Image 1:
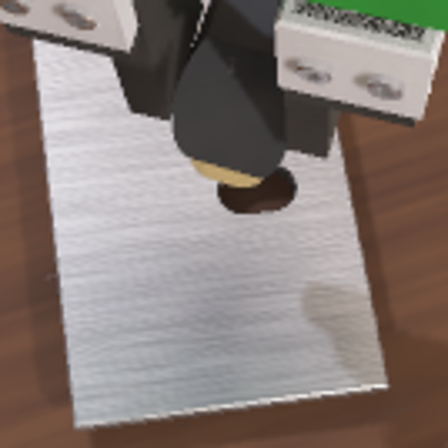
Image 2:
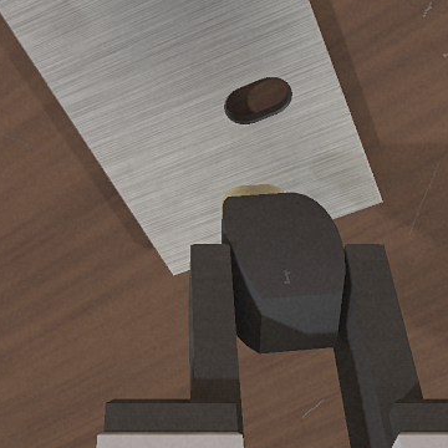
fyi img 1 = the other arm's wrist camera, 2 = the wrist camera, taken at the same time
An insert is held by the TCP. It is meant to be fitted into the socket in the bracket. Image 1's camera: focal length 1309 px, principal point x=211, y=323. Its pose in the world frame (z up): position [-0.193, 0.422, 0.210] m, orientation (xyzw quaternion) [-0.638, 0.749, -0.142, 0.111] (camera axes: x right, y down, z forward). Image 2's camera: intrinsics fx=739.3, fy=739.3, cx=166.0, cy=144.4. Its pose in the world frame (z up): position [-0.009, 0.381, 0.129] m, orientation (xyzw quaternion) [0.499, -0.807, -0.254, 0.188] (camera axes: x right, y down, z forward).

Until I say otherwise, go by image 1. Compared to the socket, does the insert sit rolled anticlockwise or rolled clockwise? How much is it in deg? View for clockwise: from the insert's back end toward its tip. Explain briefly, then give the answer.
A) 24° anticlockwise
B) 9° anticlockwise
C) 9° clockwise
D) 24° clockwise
Across its tip, its midline runs from x=192, y=153 to x=263, y=174
Matched to the socket, that would run from x=191, y=166 to x=263, y=162
So it's rolled about 24° clockwise
So: D

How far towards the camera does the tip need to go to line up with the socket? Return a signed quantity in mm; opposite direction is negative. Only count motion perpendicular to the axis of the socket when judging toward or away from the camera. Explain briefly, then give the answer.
Image 1: tip at x=228, y=164, socket at x=256, y=188
Image 2: tip at x=252, y=201, socket at x=258, y=101
Let g be the gap along the axis, d the offset away from image 1's camera, and s the offset to the right in image 1
s ≈ -5.1 mm
In image 1 it looks 3.3 mm out along the axis: 0.45 g + 0.89 d + 0.02 s = 3.3
In image 2 it looks 17.5 mm out along the axis: 0.57 g - 0.82 d + 0.07 s = 17.5
Solving: g = 21.3 mm, d = -7.0 mm
So: -7.0

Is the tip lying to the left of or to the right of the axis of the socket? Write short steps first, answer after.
Tip at x=228, y=164, socket at x=256, y=188
Gap along the axis ≈ 21.4 mm
Pushed straight in, it lands at x=224, y=222
Its miss has a component of 29.4 px to the left
Scale that way ≈ 5.79 px/mm
Offset = 29.4 / 5.79 = 5.1 mm
So: left

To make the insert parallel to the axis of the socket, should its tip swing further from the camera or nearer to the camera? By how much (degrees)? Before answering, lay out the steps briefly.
If it were straight, the insert would be seen about 28° from end-on
It's seen about 36° from end-on
Its back end leans 36 - 28 = 8° further from the camera, so its tip points nearer to the camera
So: further, 8°

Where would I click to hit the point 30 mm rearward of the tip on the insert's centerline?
x=254, y=35

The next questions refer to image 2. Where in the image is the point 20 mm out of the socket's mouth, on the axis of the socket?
x=274, y=162

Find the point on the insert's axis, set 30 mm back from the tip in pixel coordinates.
x=294, y=309

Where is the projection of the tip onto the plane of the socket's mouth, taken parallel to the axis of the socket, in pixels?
x=238, y=133
